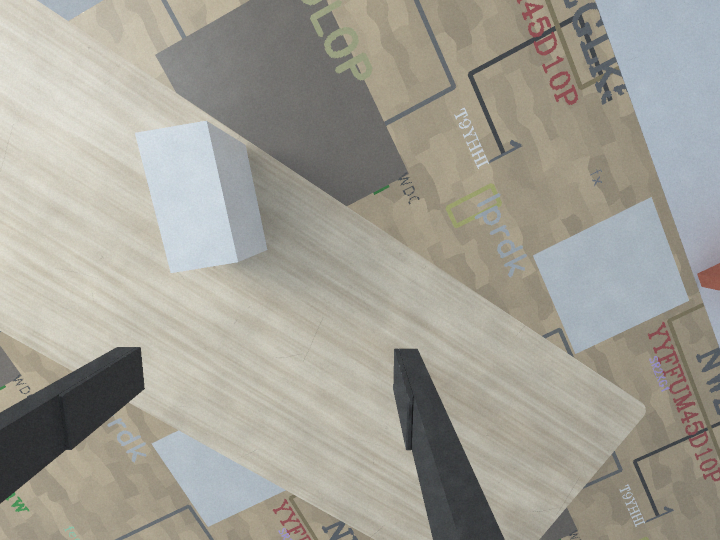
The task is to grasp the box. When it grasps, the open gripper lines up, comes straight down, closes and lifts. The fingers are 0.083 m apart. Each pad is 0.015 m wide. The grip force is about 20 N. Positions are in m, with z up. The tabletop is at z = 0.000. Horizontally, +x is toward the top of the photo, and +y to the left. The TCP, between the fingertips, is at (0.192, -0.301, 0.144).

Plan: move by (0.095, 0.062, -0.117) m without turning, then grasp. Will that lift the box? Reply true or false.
true
